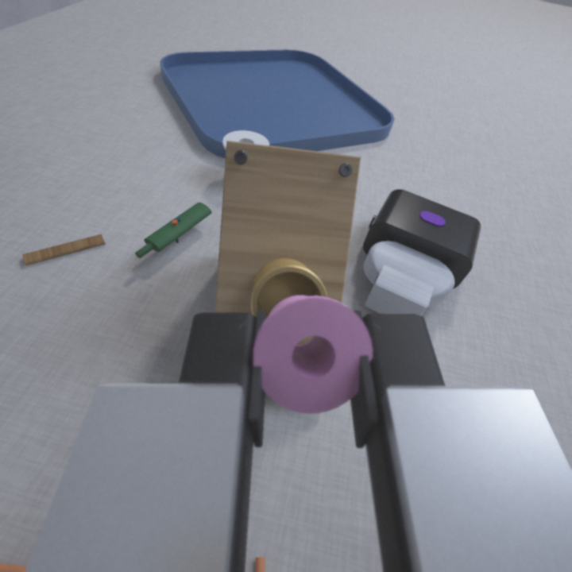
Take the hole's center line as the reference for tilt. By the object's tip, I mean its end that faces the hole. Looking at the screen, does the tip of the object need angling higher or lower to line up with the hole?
Higher
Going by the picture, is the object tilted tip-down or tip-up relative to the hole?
tip-down
